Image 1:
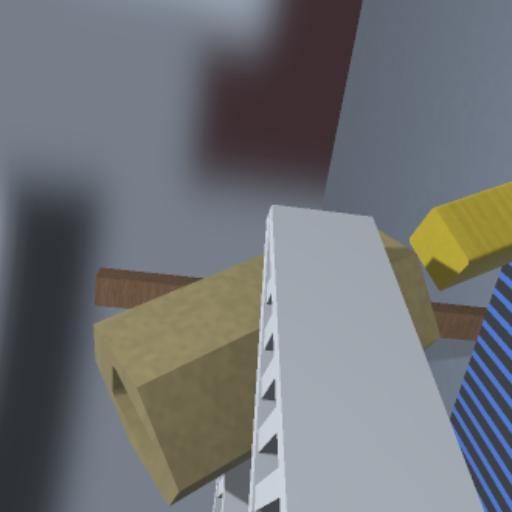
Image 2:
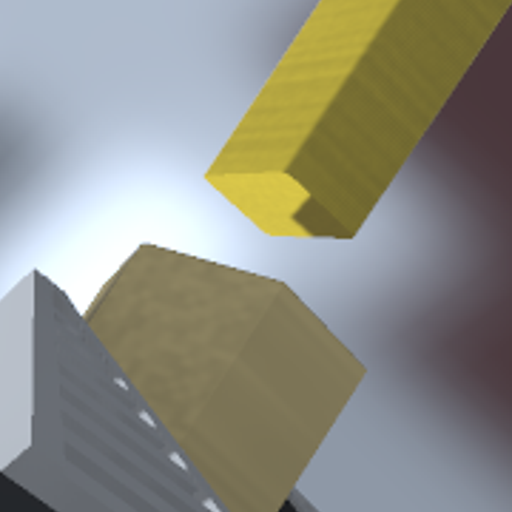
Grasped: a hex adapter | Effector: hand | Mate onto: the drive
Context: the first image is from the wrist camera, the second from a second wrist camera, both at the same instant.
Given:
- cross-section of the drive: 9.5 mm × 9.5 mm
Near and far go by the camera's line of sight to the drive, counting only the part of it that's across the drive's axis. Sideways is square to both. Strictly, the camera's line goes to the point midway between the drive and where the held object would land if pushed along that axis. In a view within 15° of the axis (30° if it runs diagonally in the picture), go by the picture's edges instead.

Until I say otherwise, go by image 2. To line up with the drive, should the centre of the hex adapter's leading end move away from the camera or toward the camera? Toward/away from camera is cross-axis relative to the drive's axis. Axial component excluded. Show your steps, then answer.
Image 2: leading end at x=225, y=321, drive at x=276, y=205
Image 1: leading end at x=381, y=292, drive at x=437, y=250
Let g be the gap along the axis, d the offset away from image 2's camera, and s the offset to the right in image 2
s ≈ 1.8 mm
In image 2 it looks 9.7 mm out along the axis: 0.92 g + 0.39 d = 9.7
In image 1 it looks 2.7 mm across the axis (down is positive): -0.55 d + 0.83 s = 2.7
Solving: g = 11.5 mm, d = -2.2 mm
Answer: Away

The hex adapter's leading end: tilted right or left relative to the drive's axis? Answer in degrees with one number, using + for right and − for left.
-1

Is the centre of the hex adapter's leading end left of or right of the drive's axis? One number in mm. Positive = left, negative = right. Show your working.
Leading end at x=225, y=321, drive at x=276, y=205
Gap along the axis ≈ 11.4 mm
Pushed straight on, it lands at x=303, y=206
Its miss has a component of 22.9 px right
Scale that way ≈ 12.85 px/mm
Offset = 22.9 / 12.85 = 1.8 mm
Answer: -1.8

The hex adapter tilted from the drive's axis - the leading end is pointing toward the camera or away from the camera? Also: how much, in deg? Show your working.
If it were straight, the hex adapter would be seen about 73° from end-on
It's seen about 66° from end-on
Its back end leans 73 - 66 = 7° toward the camera, so its leading end points away from the camera
Answer: Away, 7°

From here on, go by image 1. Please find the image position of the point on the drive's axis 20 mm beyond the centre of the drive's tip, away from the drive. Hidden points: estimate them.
x=317, y=295

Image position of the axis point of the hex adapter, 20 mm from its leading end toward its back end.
x=256, y=355

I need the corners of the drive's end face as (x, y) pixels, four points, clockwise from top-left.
x=434, y=205, x=470, y=262, x=439, y=292, x=408, y=239

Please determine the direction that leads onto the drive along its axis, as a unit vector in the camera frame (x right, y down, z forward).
[0.88, -0.31, 0.37]

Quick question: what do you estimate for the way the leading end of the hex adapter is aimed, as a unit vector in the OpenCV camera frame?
[0.81, -0.37, 0.46]

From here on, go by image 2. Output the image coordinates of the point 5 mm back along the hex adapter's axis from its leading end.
x=194, y=370

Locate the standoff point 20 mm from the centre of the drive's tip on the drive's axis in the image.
x=145, y=401

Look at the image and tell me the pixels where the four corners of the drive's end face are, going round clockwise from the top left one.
x=200, y=175, x=286, y=171, x=357, y=239, x=267, y=235

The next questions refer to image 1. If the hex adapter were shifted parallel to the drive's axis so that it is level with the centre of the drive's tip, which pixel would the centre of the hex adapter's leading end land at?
x=447, y=266
